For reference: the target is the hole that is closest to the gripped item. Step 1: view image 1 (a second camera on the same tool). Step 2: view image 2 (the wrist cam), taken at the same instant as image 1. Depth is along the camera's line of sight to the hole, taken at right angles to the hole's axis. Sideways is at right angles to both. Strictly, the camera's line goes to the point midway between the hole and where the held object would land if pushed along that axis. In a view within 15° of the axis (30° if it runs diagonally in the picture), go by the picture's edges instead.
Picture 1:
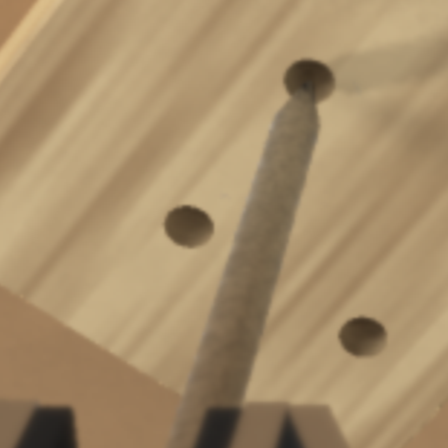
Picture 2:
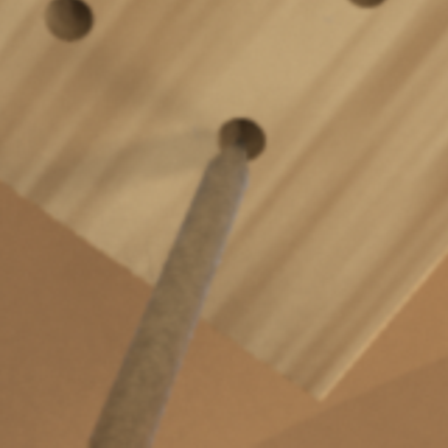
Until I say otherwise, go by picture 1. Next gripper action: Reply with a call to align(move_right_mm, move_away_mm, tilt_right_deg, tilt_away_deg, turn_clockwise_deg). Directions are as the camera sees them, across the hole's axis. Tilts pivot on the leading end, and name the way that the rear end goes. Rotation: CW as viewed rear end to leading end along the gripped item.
align(0.0, 0.0, -1, 0, 0)
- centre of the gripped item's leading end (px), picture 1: (309, 83)
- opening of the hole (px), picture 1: (309, 81)
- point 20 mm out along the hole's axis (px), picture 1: (223, 347)
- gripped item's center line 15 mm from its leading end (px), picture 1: (252, 270)
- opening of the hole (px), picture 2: (241, 139)
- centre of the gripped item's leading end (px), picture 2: (240, 141)
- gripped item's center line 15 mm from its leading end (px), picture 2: (180, 292)
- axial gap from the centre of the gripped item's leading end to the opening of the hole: 0.02 cm
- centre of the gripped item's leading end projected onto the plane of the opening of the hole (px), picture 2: (241, 140)
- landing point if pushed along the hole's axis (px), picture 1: (309, 81)
